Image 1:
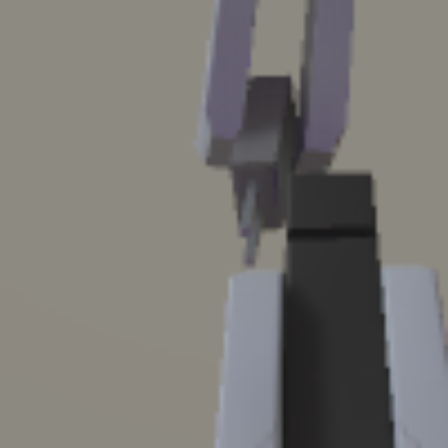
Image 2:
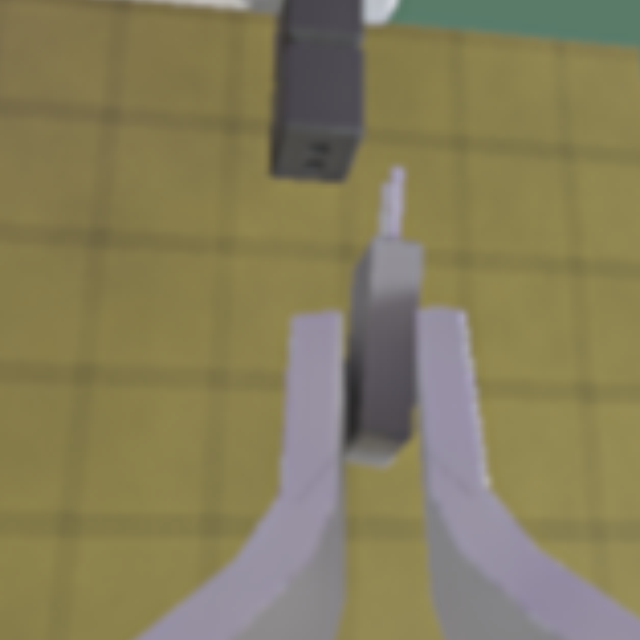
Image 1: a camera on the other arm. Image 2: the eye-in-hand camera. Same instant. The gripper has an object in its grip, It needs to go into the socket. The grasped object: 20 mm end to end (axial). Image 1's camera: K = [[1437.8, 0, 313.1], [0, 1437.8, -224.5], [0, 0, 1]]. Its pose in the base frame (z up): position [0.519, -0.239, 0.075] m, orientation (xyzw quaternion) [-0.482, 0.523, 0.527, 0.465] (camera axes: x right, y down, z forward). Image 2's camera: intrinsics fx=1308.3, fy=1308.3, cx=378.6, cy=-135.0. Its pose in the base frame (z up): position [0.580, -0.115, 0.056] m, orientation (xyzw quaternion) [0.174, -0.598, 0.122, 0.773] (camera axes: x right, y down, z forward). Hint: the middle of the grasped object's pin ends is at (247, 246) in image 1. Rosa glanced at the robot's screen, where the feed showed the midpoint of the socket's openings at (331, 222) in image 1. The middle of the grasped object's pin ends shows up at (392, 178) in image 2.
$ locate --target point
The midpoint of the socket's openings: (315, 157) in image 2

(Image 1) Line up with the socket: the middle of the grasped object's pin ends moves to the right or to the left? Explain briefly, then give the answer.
Tip at (247, 246), socket at (331, 222)
Gap along the axis ≈ 0.2 mm
Pushed straight in, it lands at (246, 248)
Its miss has a component of 83.9 px to the left
Scale that way ≈ 13.81 px/mm
Offset = 83.9 / 13.81 = 6.1 mm
Answer: Right
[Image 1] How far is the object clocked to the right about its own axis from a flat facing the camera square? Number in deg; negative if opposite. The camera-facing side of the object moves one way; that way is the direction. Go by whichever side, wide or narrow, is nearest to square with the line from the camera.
-17
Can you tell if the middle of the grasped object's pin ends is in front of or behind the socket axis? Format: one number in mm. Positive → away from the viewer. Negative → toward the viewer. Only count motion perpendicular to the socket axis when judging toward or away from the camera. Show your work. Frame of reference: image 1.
Image 1: tip at (247, 246), socket at (331, 222)
Image 2: tip at (392, 178), socket at (315, 157)
Let g be the gap along the axis, d the offset away from image 1's camera, and s the offset to the right in image 1
s ≈ -6.1 mm
In image 1 it looks -1.5 mm out along the axis: 0.55 g - 0.83 d - 0.04 s = -1.5
In image 2 it looks 1.4 mm out along the axis: 0.89 g + 0.45 d - 0.04 s = 1.4
Solving: g = 0.2 mm, d = 2.2 mm
Answer: 2.2
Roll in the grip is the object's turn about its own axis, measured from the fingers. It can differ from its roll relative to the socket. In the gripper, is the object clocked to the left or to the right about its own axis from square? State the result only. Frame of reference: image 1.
Left
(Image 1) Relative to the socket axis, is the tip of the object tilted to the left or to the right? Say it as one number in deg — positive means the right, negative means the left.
-5
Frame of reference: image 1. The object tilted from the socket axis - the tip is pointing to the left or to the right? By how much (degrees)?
Left, 5°
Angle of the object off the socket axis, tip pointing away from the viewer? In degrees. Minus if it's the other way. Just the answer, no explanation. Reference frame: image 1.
1
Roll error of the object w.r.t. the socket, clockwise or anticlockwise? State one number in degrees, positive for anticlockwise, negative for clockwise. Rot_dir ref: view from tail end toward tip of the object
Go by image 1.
-5
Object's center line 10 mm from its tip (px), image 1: (262, 170)
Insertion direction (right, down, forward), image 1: [0.01, 0.28, -0.96]
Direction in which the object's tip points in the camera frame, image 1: [-0.08, 0.30, -0.95]
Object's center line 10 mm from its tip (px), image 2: (383, 306)
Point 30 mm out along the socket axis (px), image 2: (306, 620)
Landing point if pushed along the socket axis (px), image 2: (392, 175)
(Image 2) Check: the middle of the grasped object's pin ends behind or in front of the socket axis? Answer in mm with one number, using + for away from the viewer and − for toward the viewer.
3.0
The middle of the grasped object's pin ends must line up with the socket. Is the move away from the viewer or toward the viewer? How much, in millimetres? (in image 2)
Toward, 3.0 mm
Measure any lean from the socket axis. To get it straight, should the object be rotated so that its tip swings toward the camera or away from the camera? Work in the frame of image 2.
Toward the camera
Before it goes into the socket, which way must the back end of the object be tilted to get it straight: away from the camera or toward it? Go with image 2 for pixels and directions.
The back end must be tilted 2° away from the camera.
